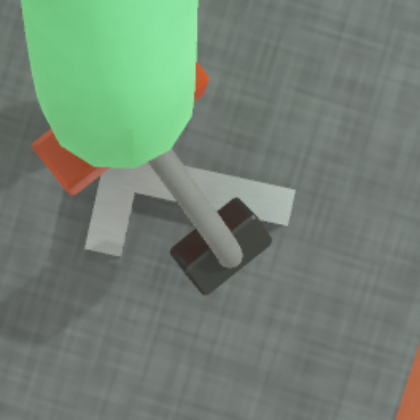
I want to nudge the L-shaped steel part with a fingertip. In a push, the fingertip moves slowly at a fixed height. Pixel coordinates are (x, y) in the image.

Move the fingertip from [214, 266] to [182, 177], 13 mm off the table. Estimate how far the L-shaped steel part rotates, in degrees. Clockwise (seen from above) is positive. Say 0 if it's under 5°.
-23

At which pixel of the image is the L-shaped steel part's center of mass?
[174, 196]
